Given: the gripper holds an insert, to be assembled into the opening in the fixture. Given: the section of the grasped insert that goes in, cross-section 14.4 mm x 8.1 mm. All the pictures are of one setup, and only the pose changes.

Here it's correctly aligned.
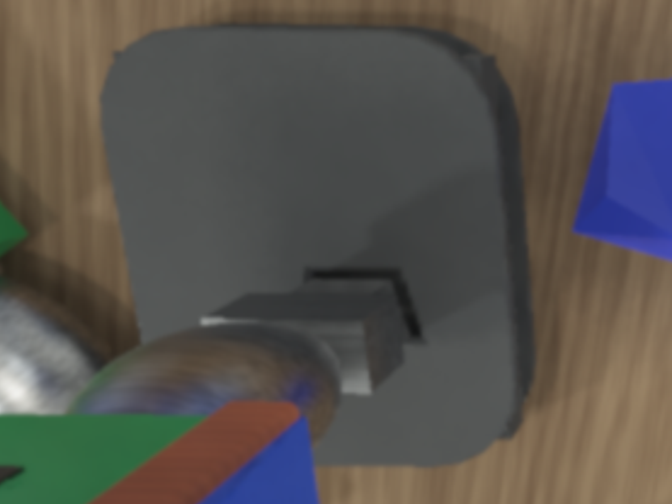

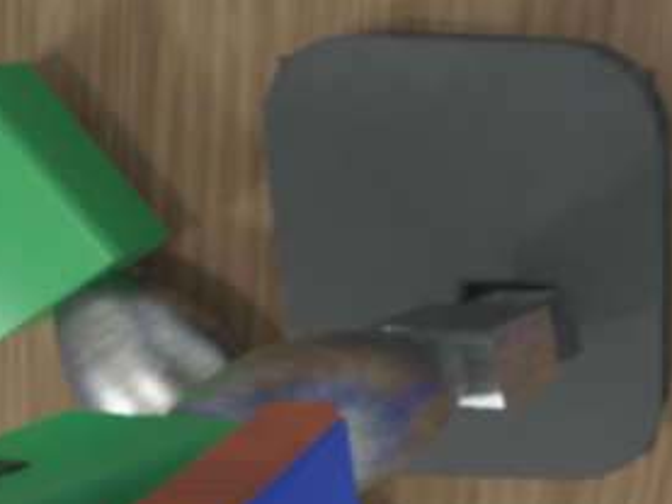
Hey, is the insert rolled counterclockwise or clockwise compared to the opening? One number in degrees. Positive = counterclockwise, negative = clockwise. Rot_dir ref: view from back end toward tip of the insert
7.8

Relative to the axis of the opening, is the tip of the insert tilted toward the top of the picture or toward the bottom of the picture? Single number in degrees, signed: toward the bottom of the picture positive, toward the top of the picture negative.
0.6

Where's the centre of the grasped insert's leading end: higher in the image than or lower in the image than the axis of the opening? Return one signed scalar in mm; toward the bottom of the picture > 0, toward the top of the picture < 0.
-0.6

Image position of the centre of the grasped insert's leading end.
(537, 319)

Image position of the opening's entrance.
(509, 317)

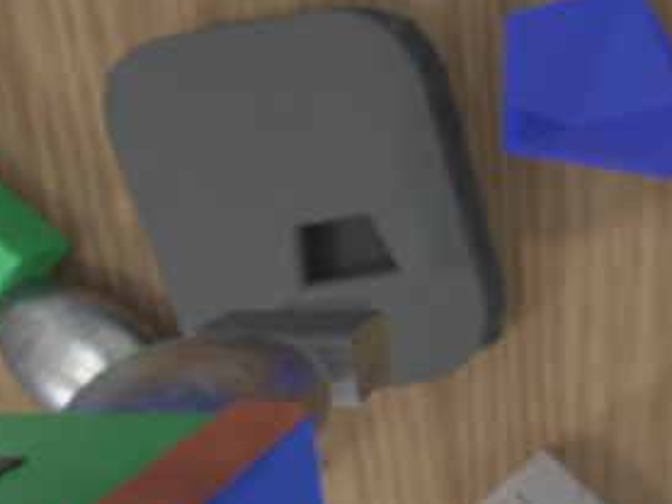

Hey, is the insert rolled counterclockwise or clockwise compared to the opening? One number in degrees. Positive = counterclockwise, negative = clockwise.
-10.7

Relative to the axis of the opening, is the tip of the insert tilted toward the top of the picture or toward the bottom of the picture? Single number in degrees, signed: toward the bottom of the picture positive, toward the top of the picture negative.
2.7

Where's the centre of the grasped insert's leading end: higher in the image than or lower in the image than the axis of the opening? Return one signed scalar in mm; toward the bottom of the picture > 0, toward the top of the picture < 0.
3.6

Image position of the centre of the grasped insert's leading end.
(340, 325)

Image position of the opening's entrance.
(340, 250)

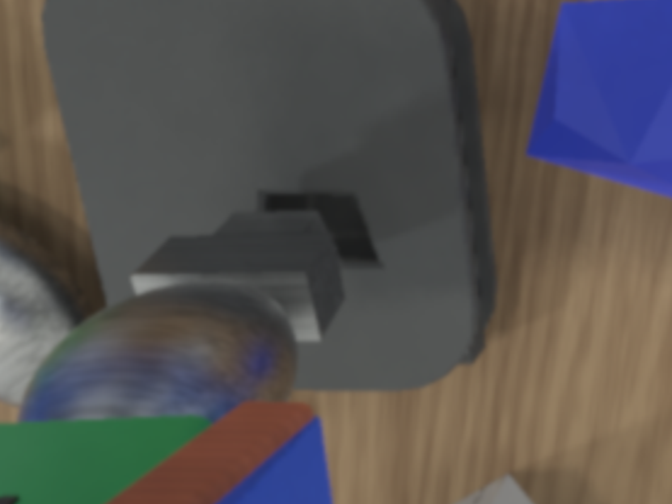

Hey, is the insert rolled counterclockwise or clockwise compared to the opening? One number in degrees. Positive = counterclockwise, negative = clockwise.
0.0

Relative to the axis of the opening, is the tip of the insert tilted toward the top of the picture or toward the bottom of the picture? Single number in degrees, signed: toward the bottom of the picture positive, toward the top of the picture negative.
-6.6

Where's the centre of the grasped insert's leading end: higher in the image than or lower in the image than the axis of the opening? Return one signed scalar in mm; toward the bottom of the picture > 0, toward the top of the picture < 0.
-0.2

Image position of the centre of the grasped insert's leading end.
(283, 237)

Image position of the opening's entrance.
(313, 230)

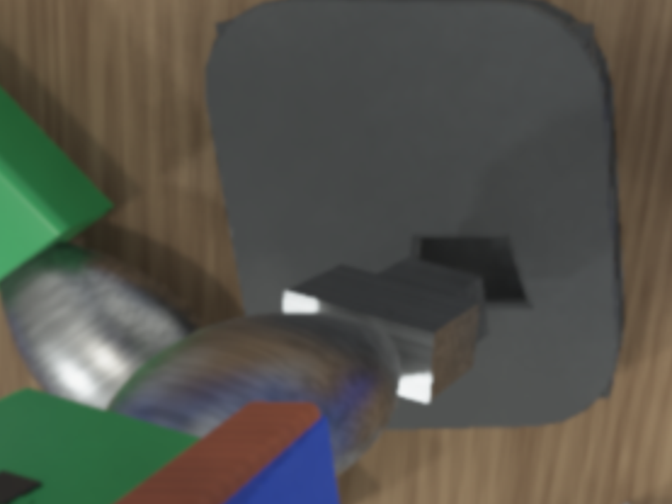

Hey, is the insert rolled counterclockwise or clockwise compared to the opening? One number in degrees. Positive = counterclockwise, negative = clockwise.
-11.3

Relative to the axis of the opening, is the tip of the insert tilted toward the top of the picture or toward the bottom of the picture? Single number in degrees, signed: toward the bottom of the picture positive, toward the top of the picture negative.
0.6

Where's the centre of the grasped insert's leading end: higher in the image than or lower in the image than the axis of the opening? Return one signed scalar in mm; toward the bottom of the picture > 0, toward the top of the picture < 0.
1.1

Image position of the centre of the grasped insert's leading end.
(444, 292)

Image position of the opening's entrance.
(465, 272)

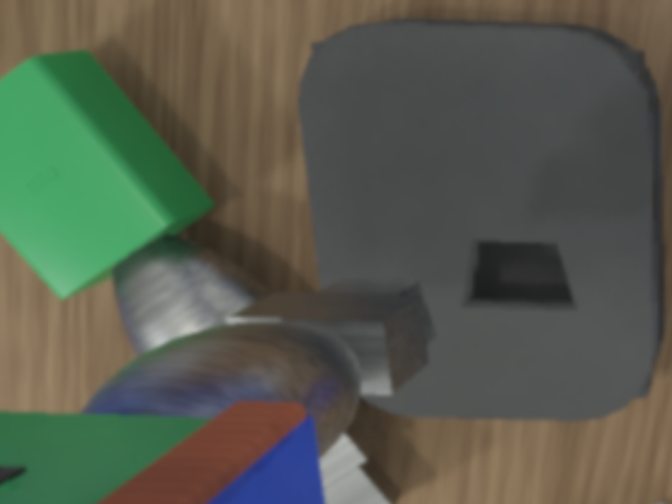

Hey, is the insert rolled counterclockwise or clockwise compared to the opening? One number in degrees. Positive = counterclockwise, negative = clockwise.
0.9

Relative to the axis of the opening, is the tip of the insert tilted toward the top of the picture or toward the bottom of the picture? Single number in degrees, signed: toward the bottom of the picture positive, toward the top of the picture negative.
0.3

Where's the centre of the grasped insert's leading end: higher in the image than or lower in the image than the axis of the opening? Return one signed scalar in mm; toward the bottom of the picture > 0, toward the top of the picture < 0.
-0.5

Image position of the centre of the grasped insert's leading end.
(385, 306)

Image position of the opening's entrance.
(518, 274)
